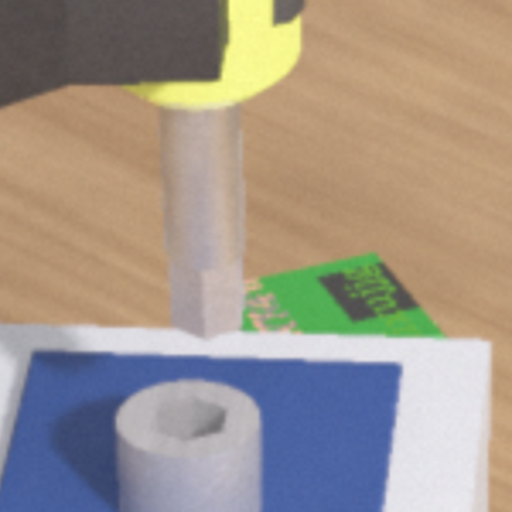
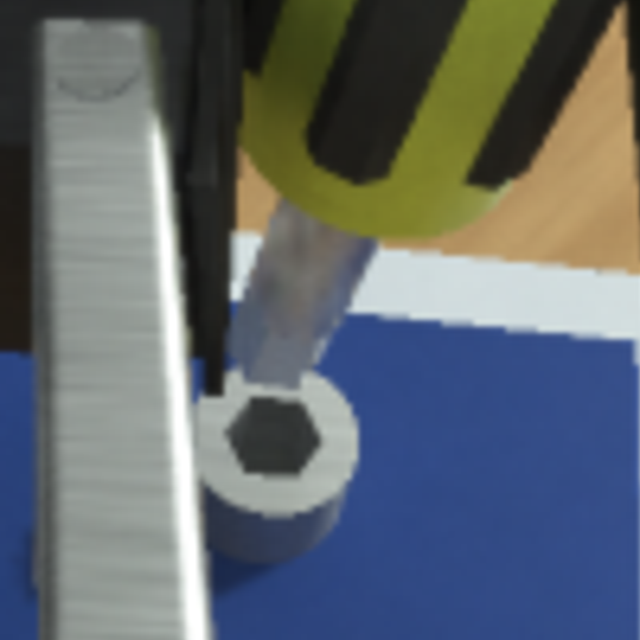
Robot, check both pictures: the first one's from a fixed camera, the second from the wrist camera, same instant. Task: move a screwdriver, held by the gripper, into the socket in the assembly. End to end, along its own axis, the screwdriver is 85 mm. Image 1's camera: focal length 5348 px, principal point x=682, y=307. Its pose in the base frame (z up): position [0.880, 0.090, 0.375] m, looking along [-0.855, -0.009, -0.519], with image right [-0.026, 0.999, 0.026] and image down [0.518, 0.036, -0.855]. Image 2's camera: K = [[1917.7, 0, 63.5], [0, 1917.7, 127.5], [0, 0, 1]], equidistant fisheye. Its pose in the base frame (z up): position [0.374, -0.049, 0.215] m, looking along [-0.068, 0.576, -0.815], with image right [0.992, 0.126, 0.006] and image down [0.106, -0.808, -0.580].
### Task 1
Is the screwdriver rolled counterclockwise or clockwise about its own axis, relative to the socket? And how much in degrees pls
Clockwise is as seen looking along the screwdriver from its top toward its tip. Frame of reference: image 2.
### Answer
Counterclockwise, 1 degree
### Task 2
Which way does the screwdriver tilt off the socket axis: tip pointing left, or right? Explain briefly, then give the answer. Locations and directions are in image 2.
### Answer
Tip at x=271, y=351
30 mm back along its center line: x=355, y=161
If it were straight, that would be at x=311, y=155
The difference has a component of 44.8 px right
At about 13.49 px/mm, that's 44.8 / 13.49 = 3.3 mm
Its top leans asin(3.3 / 30) = 6° that way, so its tip points left
Answer: Left
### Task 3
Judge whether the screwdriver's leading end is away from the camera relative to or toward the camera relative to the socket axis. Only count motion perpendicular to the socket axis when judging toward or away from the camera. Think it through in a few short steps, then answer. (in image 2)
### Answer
Image 2: tip at x=271, y=351, socket at x=274, y=436
Image 1: tip at x=208, y=319, socket at x=188, y=418
Let g be the gap along the axis, d the offset away from image 2's camera, and s the offset to the right in image 2
s ≈ -1.8 mm
In image 2 it looks 7.2 mm out along the axis: 0.45 g + 0.89 d + 0.01 s = 7.2
In image 1 it looks 10.8 mm out along the axis: 0.84 g - 0.13 d - 0.52 s = 10.8
Solving: g = 12.1 mm, d = 2.0 mm
Answer: Away
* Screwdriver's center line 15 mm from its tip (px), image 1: x=203, y=209
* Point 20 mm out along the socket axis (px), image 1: x=184, y=262
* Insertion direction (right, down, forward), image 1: [-0.03, 0.85, 0.52]
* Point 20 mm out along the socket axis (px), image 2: x=298, y=329
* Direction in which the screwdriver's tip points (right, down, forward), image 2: [-0.12, 0.56, 0.82]
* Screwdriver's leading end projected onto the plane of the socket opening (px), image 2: x=258, y=413
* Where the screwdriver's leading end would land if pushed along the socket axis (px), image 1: x=210, y=411
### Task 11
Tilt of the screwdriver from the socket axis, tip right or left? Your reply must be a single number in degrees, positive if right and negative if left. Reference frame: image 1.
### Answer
1
